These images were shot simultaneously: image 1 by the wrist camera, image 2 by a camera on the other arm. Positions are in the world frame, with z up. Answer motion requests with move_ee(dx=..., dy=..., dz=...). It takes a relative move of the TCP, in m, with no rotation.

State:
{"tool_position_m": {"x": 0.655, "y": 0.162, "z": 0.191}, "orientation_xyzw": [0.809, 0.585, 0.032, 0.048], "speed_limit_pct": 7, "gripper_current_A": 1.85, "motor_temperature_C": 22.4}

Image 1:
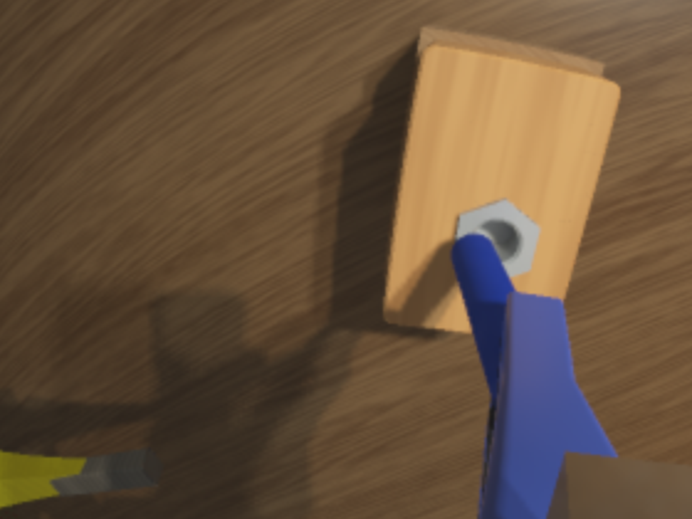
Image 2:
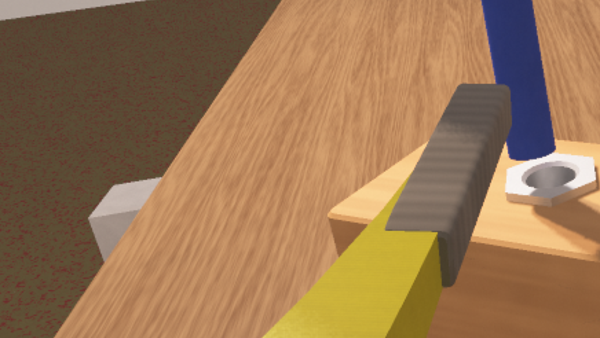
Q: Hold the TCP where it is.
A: move_ee(dx=0.000, dy=0.000, dz=0.000)
